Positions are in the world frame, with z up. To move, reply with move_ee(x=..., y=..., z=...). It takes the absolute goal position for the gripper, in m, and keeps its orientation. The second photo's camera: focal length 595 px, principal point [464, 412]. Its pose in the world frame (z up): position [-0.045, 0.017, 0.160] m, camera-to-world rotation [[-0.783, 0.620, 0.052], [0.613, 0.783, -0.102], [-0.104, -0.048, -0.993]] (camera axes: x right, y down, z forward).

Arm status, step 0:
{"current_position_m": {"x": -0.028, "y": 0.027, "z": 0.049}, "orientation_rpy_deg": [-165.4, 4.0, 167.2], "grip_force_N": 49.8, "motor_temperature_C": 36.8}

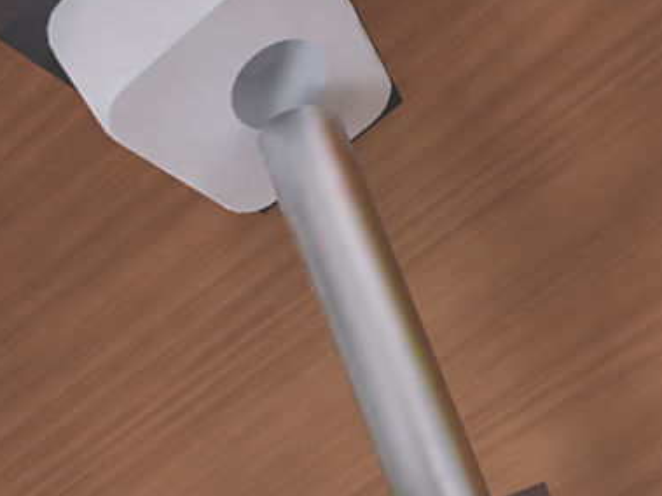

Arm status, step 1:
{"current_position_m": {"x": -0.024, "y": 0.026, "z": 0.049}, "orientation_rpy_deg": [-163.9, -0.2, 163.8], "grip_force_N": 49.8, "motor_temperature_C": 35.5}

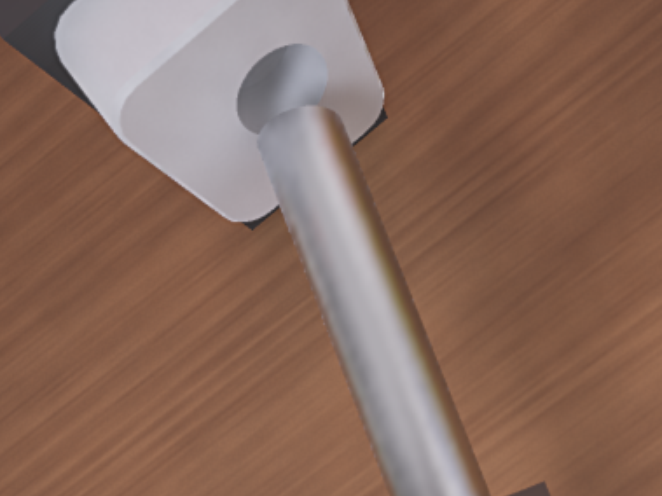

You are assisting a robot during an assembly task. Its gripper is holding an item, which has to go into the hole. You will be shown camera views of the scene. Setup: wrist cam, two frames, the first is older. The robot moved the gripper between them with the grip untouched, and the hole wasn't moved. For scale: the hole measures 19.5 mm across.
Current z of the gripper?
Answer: 0.049 m
